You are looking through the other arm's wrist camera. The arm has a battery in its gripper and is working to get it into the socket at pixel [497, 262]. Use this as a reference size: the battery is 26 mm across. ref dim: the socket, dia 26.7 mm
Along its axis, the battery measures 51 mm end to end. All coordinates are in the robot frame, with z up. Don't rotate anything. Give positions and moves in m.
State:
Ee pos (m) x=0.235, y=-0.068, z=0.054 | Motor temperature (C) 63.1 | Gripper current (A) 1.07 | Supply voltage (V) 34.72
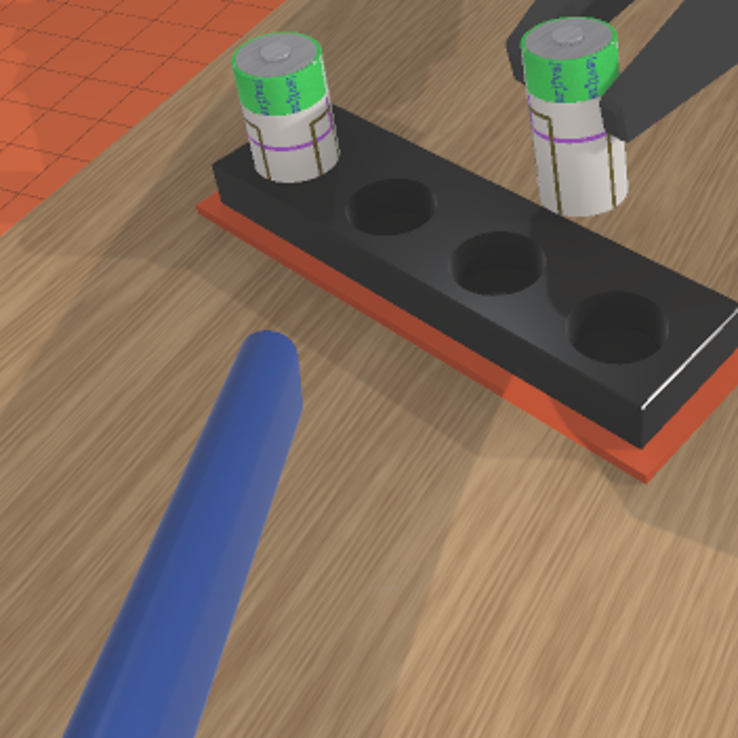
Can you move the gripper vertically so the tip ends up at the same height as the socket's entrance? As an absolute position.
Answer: x=0.235, y=-0.068, z=0.053
